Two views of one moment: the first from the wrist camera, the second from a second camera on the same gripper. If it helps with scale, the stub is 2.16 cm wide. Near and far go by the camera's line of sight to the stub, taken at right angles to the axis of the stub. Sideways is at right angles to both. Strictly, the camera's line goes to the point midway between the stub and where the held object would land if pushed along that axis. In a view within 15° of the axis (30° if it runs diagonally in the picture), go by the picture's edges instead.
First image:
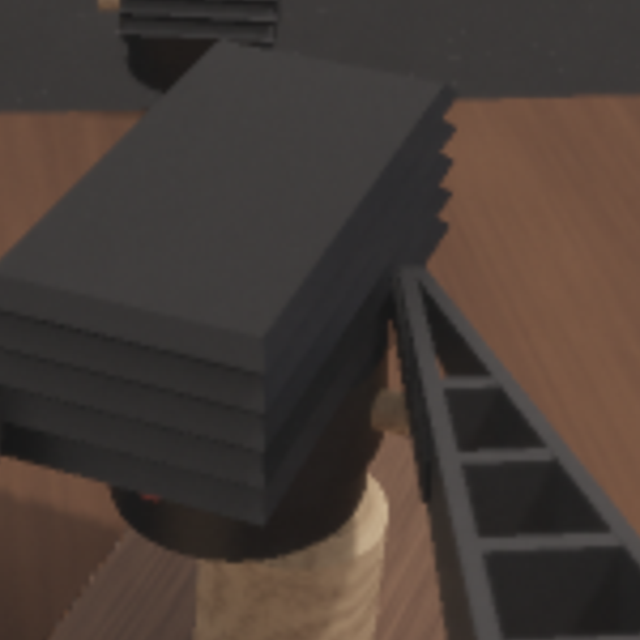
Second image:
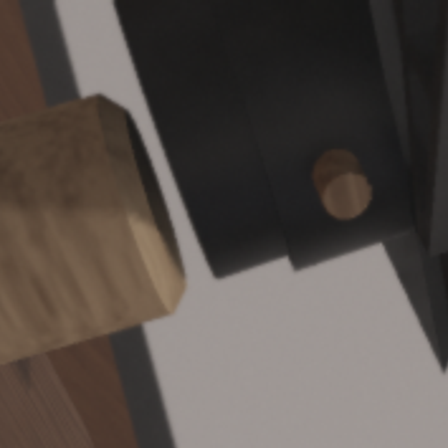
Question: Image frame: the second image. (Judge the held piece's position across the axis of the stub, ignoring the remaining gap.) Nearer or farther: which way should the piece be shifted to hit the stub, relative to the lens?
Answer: Nearer

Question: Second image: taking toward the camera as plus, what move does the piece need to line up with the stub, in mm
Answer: +3.9 mm

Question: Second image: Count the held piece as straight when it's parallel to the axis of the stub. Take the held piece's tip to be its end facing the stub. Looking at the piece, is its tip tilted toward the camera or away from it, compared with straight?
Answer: toward

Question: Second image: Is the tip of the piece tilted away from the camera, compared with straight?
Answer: No

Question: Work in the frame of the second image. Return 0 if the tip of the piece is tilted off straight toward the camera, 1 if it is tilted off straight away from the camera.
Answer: 0

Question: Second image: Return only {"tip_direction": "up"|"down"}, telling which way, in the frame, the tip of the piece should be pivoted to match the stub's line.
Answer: {"tip_direction": "up"}

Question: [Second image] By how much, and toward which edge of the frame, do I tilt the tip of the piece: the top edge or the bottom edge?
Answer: 2° toward the top edge

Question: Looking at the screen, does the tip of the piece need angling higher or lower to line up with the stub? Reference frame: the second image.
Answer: Higher

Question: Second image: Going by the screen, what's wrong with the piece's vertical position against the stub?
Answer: It's high
